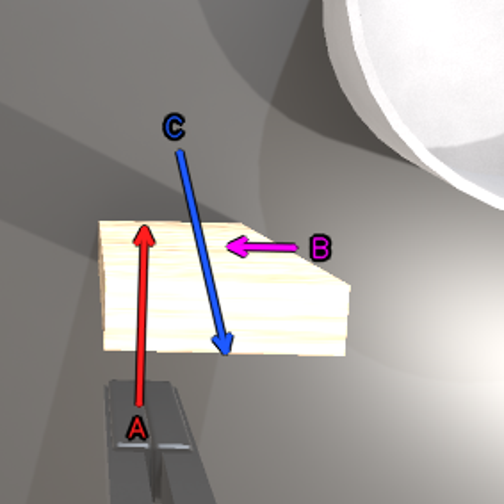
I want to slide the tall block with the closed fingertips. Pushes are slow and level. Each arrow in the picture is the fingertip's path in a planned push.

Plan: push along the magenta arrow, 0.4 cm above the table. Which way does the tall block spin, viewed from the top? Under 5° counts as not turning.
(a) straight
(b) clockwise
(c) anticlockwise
a
